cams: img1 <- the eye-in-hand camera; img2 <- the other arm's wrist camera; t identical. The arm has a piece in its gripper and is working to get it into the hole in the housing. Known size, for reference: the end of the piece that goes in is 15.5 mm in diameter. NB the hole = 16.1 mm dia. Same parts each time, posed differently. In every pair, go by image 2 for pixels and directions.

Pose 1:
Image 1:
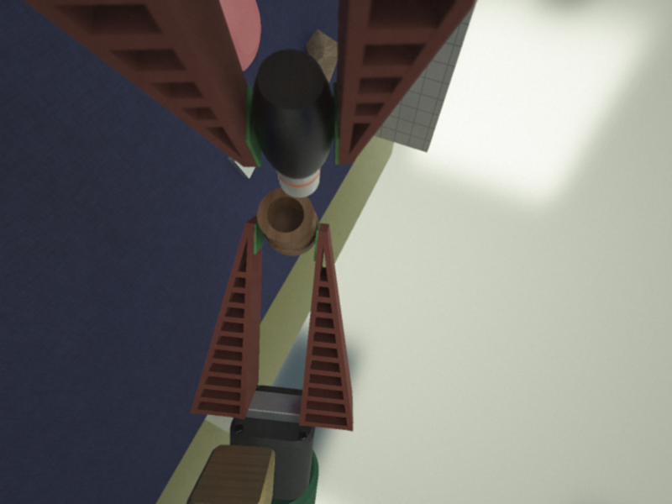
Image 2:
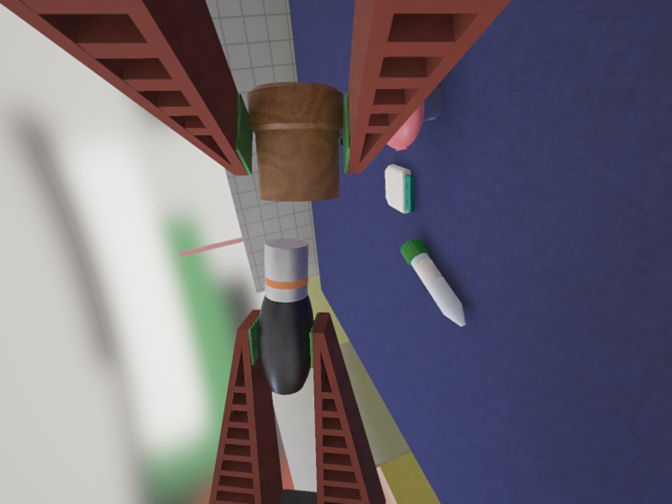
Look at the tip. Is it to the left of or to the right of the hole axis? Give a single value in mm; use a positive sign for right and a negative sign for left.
-5
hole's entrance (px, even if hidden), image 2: (300, 197)

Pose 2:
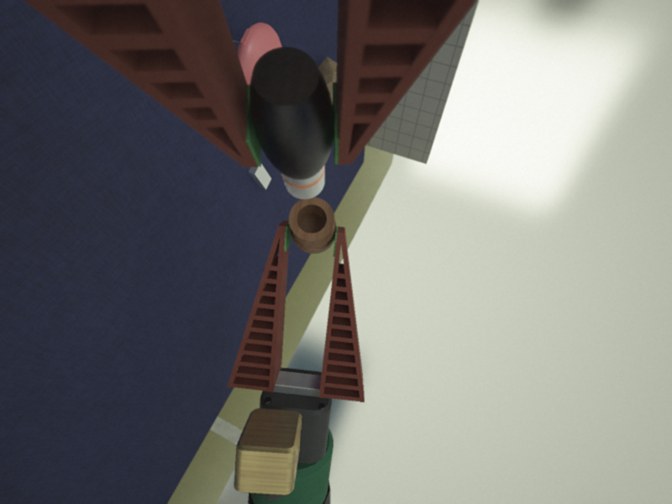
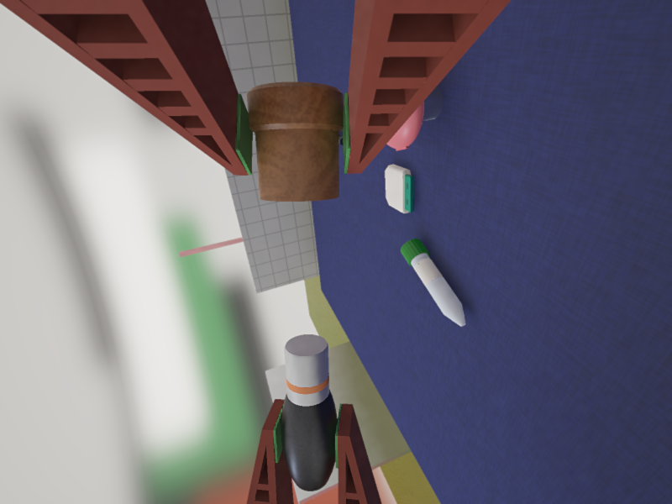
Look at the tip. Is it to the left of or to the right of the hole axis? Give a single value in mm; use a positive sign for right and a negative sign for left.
0
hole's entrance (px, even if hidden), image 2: (300, 197)

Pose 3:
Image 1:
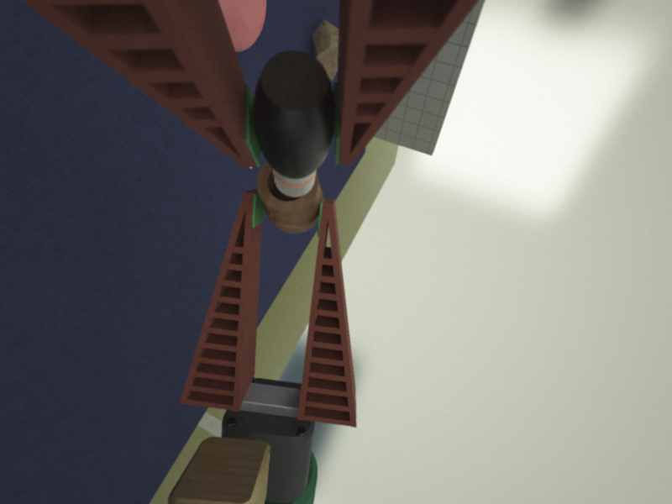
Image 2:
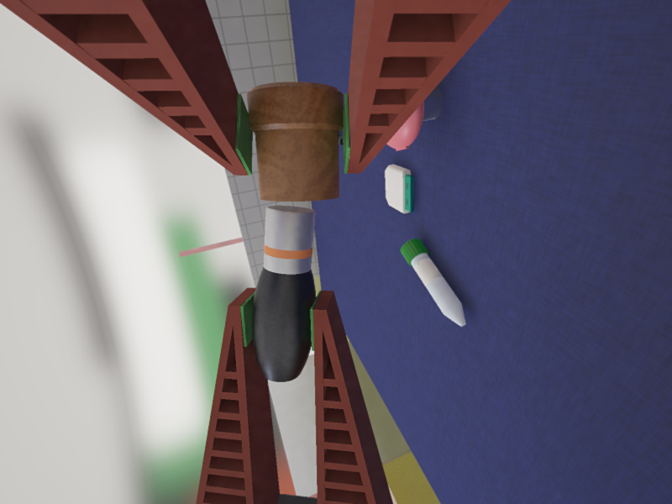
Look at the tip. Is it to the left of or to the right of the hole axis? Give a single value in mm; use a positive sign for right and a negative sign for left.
-3
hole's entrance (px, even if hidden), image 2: (300, 197)

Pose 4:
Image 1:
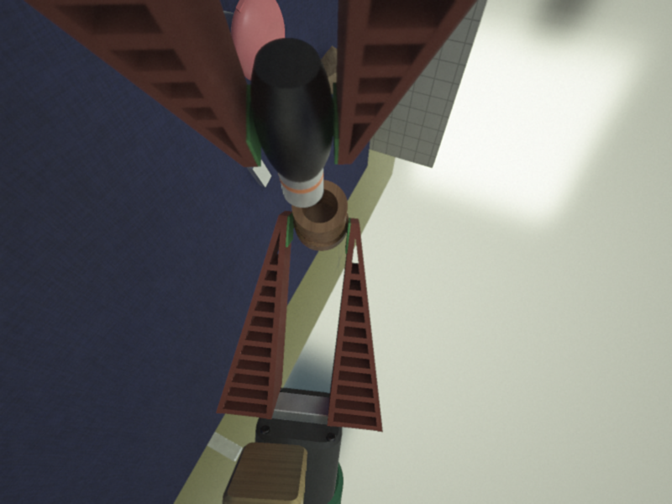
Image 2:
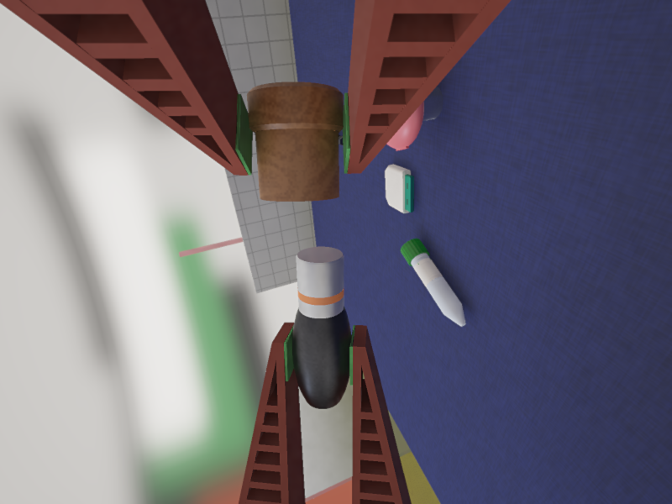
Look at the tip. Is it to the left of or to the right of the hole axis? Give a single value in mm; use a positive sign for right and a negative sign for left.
6
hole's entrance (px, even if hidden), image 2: (300, 197)

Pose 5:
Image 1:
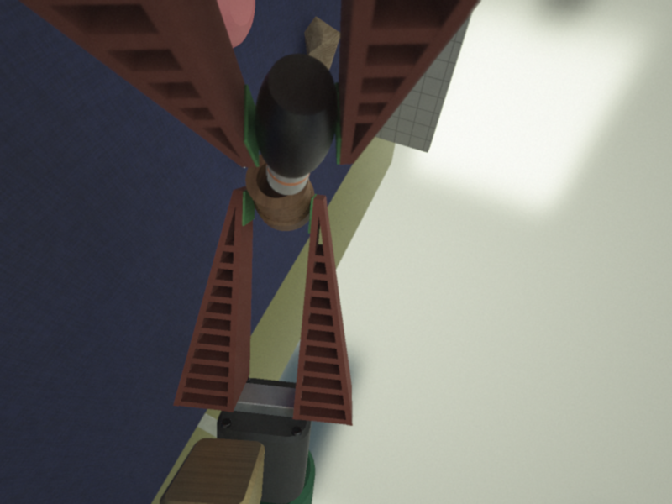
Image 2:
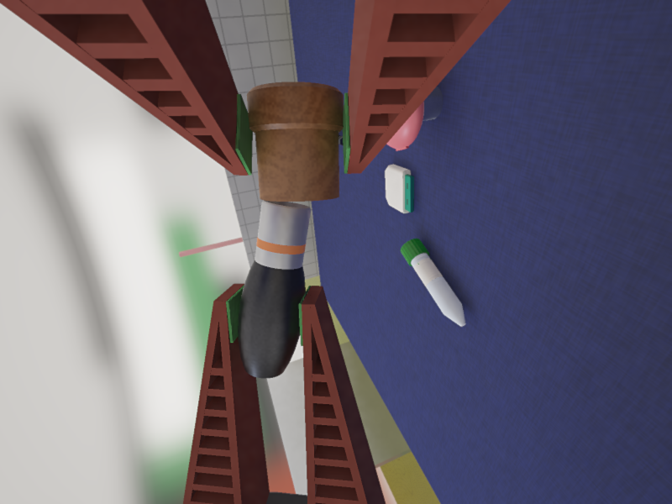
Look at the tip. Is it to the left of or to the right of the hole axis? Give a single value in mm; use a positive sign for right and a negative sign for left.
-4
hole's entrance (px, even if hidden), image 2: (300, 197)
